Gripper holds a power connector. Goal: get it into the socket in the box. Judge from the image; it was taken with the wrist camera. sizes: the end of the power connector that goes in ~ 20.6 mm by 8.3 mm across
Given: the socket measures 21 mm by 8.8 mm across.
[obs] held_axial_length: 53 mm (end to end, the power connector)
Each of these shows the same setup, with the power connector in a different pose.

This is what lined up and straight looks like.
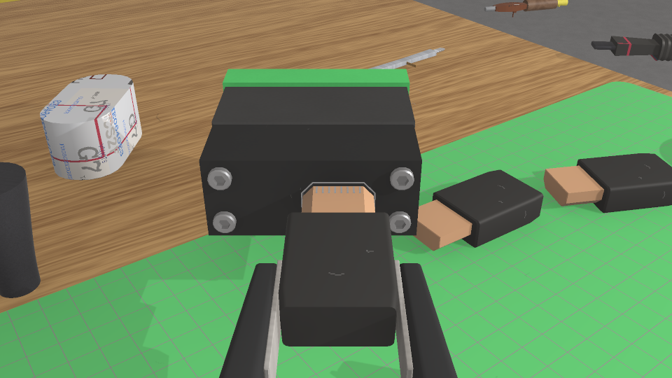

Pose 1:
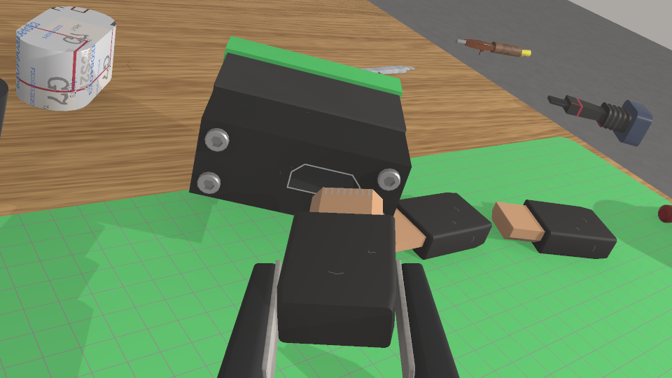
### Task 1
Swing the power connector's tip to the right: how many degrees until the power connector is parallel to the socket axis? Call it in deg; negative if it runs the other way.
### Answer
-3.9
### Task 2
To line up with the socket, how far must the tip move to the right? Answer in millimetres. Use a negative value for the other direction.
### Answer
-7
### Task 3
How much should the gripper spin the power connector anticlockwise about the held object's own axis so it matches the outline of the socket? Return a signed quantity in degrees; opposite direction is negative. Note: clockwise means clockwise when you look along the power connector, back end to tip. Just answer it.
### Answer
-14.7
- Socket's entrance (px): (325,182)
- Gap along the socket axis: 9 mm

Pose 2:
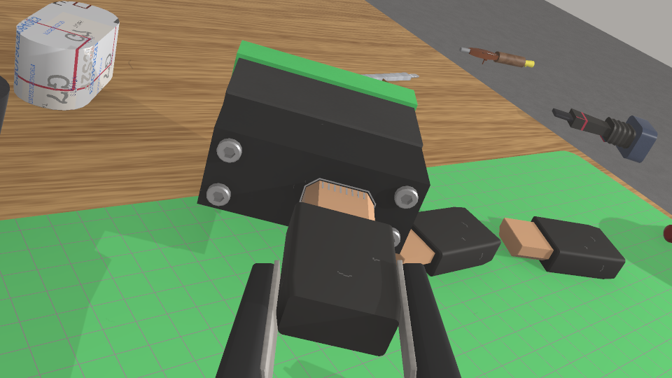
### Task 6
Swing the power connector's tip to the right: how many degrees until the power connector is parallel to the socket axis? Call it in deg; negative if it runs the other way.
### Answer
-0.3
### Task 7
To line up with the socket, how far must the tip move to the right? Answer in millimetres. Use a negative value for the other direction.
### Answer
0
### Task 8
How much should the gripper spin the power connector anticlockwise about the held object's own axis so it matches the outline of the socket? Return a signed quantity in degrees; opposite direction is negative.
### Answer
0.0
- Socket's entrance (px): (339,197)
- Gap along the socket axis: 0 mm

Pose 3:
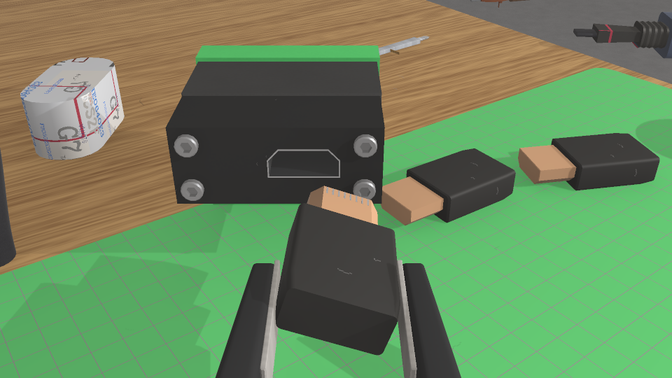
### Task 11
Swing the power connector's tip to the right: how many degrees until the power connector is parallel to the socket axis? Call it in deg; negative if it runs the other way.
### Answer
-2.2
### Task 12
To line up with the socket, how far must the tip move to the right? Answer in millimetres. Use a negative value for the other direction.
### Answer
-12
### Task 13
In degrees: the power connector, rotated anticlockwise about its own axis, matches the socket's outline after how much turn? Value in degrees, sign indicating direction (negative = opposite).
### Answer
17.9
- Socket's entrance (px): (303,163)
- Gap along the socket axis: 9 mm

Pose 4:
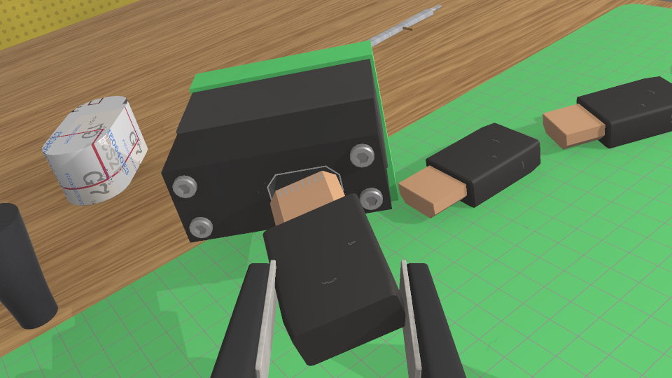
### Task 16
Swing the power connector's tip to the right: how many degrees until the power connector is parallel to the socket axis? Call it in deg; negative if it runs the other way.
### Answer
13.7
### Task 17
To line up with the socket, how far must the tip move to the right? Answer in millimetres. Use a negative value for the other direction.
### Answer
0
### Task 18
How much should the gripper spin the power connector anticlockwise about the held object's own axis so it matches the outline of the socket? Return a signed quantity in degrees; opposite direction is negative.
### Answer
-8.3
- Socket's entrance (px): (304,183)
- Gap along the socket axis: 3 mm

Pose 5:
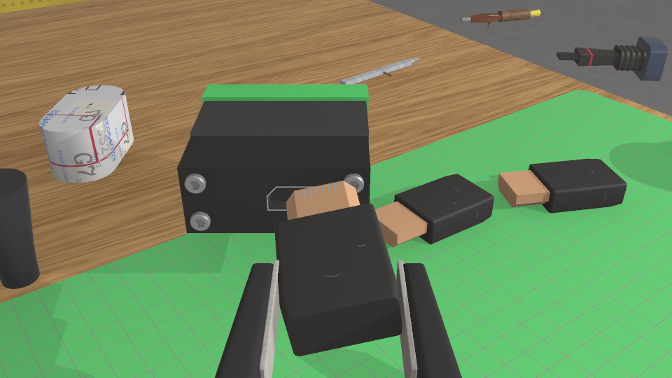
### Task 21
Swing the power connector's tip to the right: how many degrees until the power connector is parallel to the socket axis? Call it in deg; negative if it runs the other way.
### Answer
7.0
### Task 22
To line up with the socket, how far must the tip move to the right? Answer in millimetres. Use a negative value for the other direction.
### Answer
-7
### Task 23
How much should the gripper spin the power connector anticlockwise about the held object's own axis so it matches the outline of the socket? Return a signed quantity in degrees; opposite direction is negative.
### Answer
-9.6
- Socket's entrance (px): (299,198)
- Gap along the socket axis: 24 mm

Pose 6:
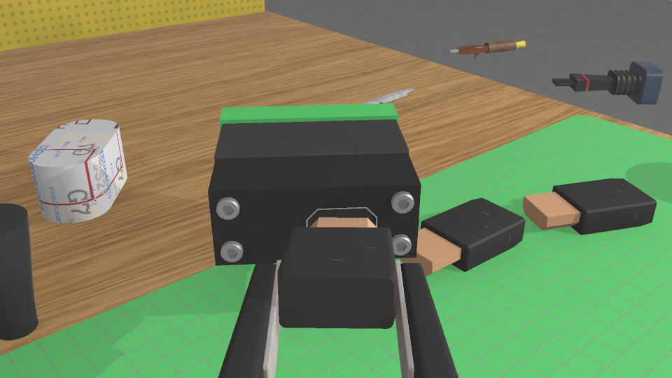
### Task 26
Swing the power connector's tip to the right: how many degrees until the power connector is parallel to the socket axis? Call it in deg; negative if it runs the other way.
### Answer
-4.3
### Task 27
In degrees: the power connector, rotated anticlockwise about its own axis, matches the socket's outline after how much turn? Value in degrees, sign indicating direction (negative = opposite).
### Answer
-0.2
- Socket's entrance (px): (341,221)
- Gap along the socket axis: 5 mm
